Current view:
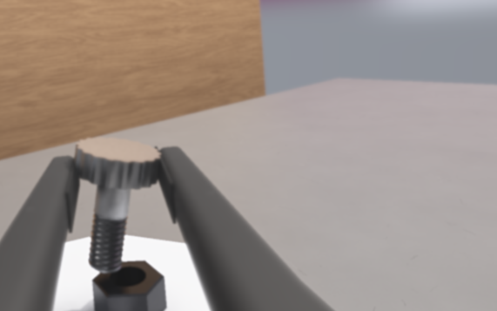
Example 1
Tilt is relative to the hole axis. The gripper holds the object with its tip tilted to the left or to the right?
The tip is tilted to the left.
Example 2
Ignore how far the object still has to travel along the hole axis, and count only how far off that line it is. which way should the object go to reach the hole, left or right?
right
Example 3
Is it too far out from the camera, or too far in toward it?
Too far out from the camera, 2 mm.
